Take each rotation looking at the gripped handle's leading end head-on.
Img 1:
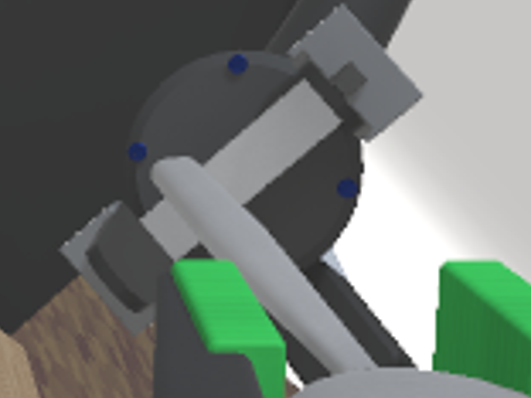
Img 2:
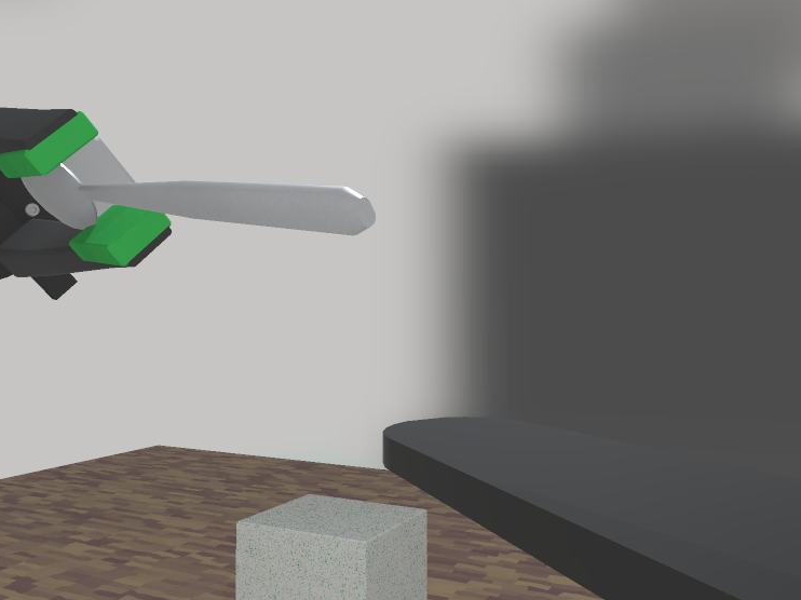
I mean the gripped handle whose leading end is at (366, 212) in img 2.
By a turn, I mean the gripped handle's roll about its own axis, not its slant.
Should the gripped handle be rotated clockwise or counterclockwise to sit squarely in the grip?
counterclockwise
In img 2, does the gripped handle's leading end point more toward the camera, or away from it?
toward
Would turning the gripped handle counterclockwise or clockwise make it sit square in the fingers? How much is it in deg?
6° counterclockwise
